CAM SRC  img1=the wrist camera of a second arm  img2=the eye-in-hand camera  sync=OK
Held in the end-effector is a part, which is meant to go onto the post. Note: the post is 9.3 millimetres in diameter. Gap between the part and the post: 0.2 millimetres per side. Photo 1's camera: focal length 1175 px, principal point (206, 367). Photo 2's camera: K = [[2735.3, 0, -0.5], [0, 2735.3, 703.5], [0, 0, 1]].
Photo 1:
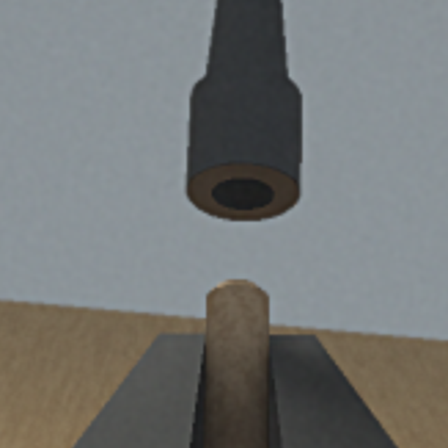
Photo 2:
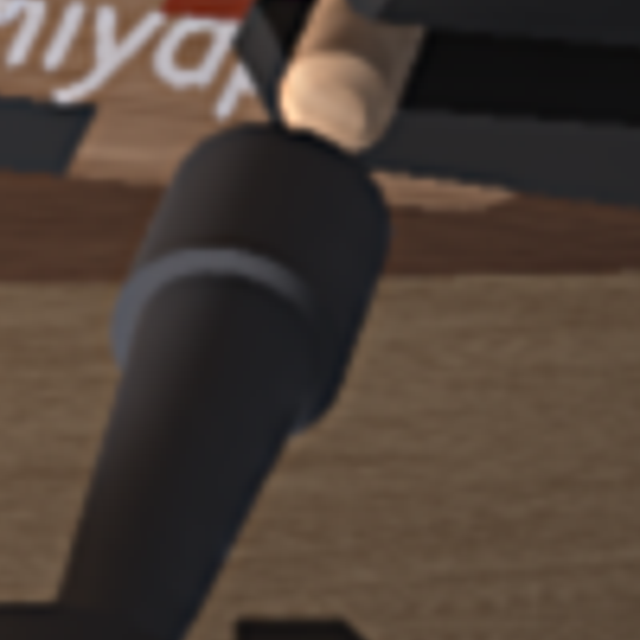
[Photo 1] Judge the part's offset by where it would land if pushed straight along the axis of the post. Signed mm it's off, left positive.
-0.7 mm

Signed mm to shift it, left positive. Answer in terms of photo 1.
0.7 mm
